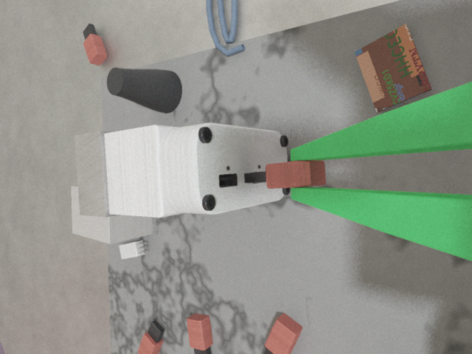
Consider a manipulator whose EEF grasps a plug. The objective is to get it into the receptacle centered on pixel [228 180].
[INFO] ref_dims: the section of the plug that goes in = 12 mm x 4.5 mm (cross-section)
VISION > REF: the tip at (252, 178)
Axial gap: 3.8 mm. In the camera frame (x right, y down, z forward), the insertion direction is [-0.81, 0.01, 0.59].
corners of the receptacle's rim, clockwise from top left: (219, 175), (236, 174), (237, 184), (219, 186)
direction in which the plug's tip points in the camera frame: [-0.77, 0.06, 0.63]
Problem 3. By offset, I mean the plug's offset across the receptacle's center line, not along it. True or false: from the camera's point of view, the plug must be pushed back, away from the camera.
False
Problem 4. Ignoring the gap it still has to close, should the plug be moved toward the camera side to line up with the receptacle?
Yes
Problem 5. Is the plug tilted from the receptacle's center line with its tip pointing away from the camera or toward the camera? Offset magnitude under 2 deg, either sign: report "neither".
away
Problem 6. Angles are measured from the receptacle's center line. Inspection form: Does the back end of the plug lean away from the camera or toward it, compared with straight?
The back end leans 3° toward the camera.
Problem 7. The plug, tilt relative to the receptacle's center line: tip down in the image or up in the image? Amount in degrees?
down, 2 deg
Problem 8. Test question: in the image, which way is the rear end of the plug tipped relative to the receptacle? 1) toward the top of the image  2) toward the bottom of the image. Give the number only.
1
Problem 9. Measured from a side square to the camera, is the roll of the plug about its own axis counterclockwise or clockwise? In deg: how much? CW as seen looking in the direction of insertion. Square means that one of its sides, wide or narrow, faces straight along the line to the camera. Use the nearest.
clockwise, 2 deg
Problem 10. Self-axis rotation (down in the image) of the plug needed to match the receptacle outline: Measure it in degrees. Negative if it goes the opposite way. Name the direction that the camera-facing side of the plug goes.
2
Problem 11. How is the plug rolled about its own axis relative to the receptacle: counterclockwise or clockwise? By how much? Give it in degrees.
clockwise, 2 deg
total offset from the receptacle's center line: 13 mm
